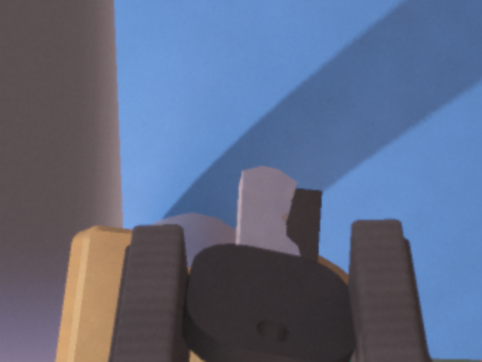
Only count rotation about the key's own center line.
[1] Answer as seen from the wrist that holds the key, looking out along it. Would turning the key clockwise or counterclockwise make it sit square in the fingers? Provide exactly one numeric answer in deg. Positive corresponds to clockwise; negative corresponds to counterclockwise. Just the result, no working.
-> -15
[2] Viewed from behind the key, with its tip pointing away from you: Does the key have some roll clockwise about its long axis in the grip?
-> yes
